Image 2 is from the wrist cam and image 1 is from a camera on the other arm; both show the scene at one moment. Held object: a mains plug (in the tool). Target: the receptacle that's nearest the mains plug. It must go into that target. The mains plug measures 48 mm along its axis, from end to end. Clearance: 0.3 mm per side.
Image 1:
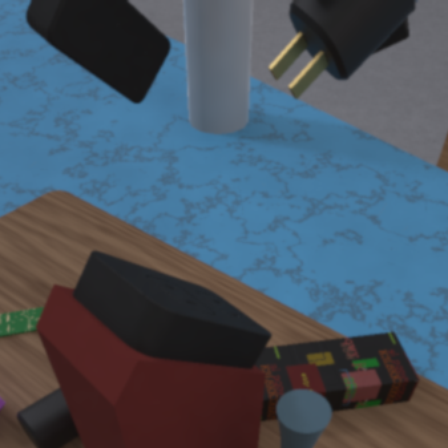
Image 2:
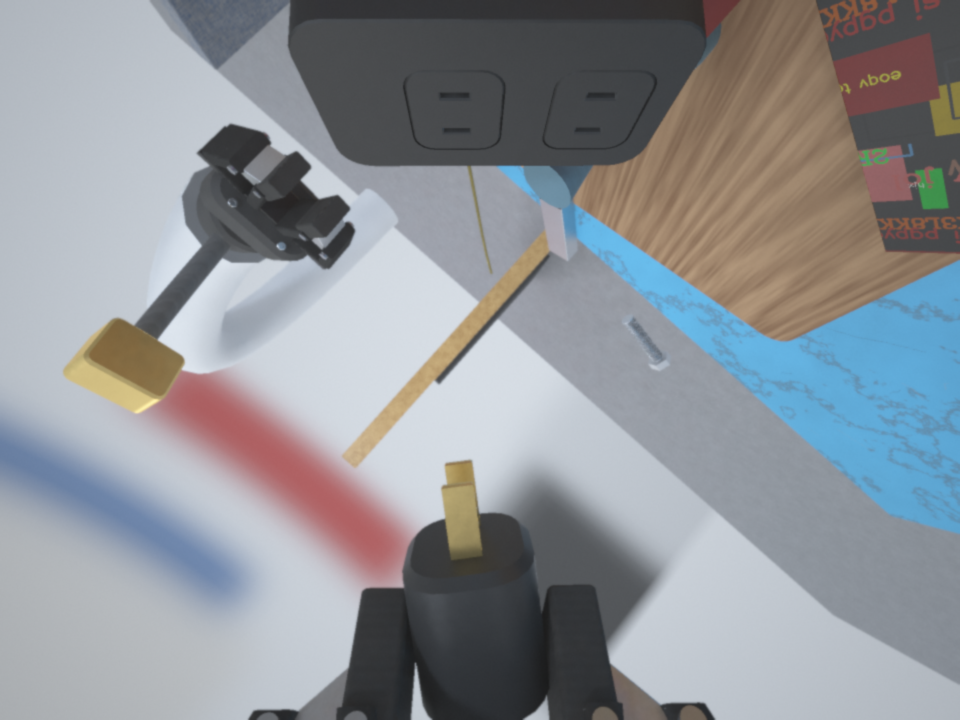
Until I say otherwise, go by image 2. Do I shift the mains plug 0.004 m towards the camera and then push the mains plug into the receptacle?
No. That move goes the wrong way. Swing the mains plug's back end 7 deg left and 15 deg towards the camera, pivoting on its tip. Move the mains plug 0.004 m away from the camera. Then slide it straight in.
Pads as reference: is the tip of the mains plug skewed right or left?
Left
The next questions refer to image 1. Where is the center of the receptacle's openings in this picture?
(181, 294)
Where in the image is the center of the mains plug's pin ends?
(282, 84)
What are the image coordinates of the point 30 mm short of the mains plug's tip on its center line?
(347, 12)
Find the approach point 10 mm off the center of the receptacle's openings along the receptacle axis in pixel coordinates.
(192, 273)
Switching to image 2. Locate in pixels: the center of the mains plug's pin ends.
(457, 471)
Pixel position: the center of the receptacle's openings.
(456, 114)
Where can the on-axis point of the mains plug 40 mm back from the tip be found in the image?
(481, 643)
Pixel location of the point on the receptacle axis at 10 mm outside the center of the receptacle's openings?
(456, 152)
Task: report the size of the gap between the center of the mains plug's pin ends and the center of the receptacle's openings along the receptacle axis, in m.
0.085 m
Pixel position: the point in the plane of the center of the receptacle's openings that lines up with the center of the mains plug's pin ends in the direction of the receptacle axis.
(455, 103)
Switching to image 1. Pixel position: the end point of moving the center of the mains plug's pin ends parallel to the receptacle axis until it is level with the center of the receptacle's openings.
(175, 290)
